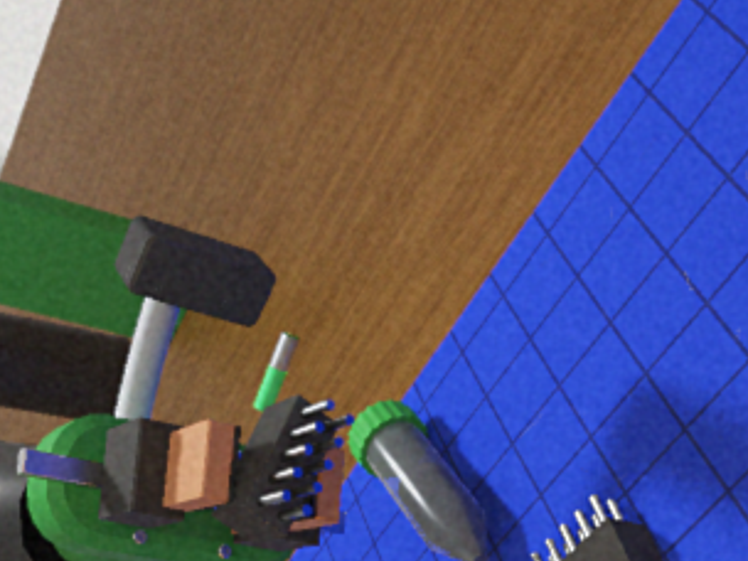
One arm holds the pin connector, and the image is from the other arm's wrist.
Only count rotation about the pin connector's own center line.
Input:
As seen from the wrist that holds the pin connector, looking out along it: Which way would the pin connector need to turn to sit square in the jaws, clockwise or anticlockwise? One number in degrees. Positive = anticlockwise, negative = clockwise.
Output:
-23
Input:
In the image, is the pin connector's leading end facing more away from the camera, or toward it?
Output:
toward
